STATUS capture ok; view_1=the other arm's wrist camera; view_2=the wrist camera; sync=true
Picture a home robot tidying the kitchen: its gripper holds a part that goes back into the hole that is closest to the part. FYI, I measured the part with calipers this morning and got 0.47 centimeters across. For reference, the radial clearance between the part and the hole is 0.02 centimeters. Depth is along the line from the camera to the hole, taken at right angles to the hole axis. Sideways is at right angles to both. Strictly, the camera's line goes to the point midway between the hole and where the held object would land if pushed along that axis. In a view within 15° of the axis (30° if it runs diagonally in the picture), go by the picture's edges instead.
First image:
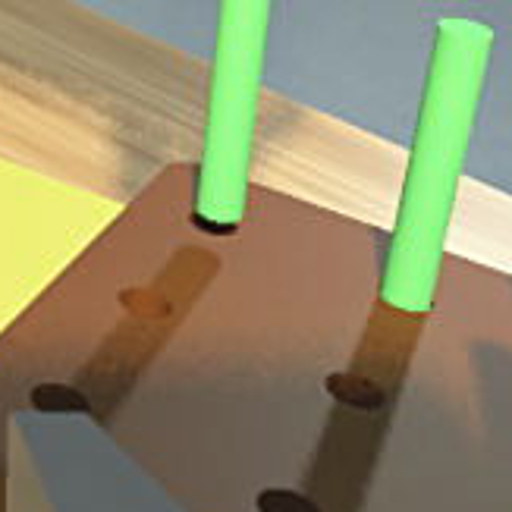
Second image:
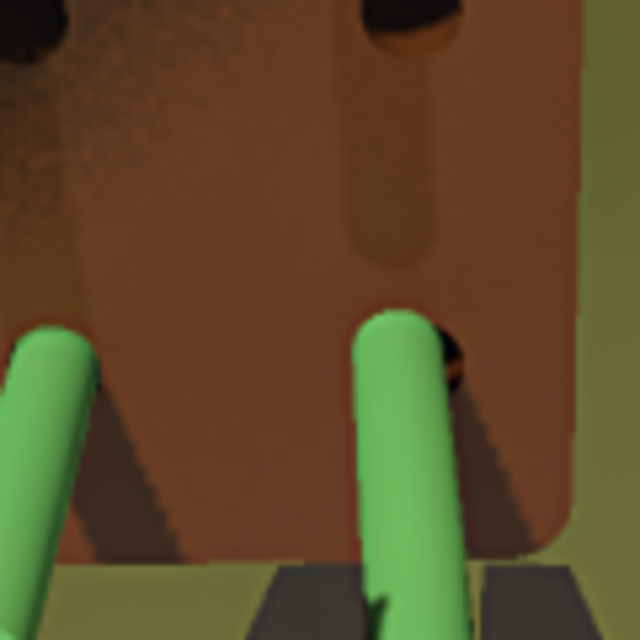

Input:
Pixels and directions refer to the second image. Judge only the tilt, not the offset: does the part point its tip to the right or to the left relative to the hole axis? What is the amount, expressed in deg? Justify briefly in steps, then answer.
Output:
Tip at (397, 352)
20 mm back along its center line: (412, 538)
If it were straight, that would be at (393, 548)
The difference has a component of 19.0 px to the right
At about 21.73 px/mm, that's 19.0 / 21.73 = 0.9 mm
Its rear end leans asin(0.9 / 20) = 3° that way, so its tip points to the left
Answer: Left, 3 degrees

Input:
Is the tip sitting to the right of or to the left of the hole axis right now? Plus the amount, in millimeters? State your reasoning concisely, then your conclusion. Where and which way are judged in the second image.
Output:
Tip at (397, 352), hole at (417, 366)
Gap along the axis ≈ 3.0 mm
Pushed straight in, it lands at (398, 327)
Its miss has a component of 20.2 px to the left
Scale that way ≈ 18.57 px/mm
Offset = 20.2 / 18.57 = 1.1 mm
Answer: Left, 1.1 mm

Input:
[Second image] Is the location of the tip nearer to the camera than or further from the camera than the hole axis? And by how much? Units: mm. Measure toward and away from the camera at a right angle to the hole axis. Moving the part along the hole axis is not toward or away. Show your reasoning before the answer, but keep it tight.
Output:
The second image: tip at (397, 352), hole at (417, 366)
The first image: tip at (219, 210), hole at (213, 223)
Let g be the gap along the axis, d the offset away from the second image's camera, and s the offset to the right in the second image
s ≈ -1.1 mm
In the second image it looks -0.7 mm out along the axis: 0.45 g + 0.89 d + 0.01 s = -0.7
In the first image it looks 1.5 mm out along the axis: 0.88 g + 0.45 d + 0.13 s = 1.5
Solving: g = 3.1 mm, d = -2.3 mm
Answer: Nearer, 2.3 mm
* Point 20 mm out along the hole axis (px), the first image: (244, 51)
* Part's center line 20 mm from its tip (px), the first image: (241, 34)
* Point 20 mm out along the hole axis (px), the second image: (416, 557)
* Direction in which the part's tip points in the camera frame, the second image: [-0.04, -0.54, 0.84]
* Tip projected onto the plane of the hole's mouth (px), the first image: (215, 235)

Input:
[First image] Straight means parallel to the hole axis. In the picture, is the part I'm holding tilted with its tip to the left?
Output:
No
